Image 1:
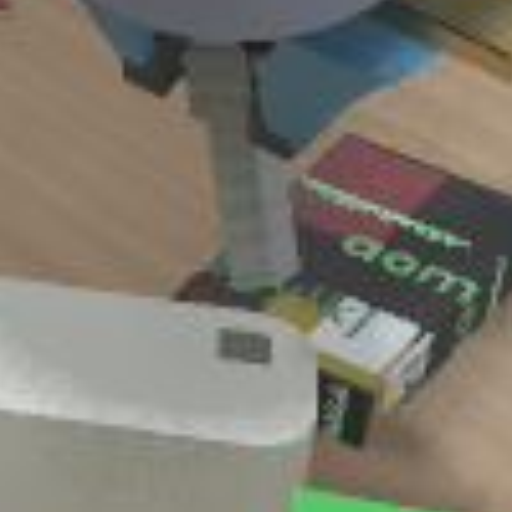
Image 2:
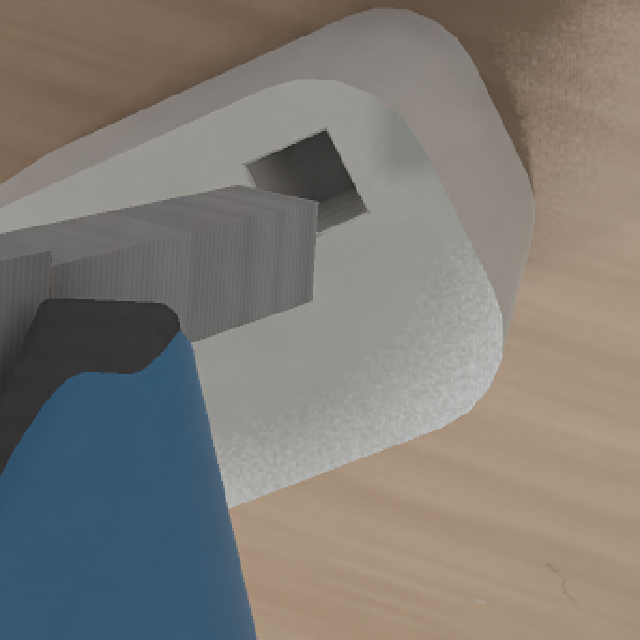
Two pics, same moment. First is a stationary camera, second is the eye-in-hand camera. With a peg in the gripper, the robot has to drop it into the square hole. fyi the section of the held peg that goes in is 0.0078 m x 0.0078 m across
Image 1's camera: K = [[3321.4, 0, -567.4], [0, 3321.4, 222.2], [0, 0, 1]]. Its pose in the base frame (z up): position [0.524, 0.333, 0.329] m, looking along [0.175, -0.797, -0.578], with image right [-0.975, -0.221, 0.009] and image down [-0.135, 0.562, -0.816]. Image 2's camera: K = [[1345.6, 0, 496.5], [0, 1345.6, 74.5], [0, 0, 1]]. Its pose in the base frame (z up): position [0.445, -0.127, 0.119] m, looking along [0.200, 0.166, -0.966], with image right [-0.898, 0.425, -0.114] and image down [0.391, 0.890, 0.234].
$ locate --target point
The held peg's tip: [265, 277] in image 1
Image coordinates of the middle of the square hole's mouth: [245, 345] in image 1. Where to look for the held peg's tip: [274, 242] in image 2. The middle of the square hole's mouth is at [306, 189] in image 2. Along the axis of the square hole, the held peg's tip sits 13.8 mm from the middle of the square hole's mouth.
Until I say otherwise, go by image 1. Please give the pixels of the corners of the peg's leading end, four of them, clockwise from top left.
[231, 285], [255, 269], [300, 270], [275, 287]
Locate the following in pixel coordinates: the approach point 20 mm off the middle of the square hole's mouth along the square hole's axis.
[264, 243]
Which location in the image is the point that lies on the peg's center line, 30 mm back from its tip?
[237, 94]
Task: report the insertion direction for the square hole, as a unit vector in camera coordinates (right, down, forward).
[-0.01, 0.82, 0.58]
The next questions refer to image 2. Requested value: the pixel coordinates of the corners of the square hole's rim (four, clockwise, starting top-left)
[244, 166], [325, 130], [367, 212], [286, 247]
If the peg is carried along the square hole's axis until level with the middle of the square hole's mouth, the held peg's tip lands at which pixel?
[317, 187]
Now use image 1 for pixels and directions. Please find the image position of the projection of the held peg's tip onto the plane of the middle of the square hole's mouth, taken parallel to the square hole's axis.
[252, 347]
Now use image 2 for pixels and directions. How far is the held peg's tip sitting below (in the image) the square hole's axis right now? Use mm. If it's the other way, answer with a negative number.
-0.3
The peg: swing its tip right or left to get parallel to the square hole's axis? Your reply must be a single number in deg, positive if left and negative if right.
22
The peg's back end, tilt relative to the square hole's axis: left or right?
left
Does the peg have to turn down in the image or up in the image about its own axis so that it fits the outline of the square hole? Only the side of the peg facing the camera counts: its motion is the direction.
up
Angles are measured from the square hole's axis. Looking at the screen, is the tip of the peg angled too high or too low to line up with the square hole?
Too low
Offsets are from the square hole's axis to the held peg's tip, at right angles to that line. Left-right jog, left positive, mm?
1.1 mm
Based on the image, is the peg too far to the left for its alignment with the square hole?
No
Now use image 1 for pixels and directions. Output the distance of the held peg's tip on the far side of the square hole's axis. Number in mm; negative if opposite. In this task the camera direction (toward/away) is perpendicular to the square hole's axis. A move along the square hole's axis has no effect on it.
-0.1
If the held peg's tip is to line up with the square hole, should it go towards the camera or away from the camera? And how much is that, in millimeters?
away, 0.1 mm
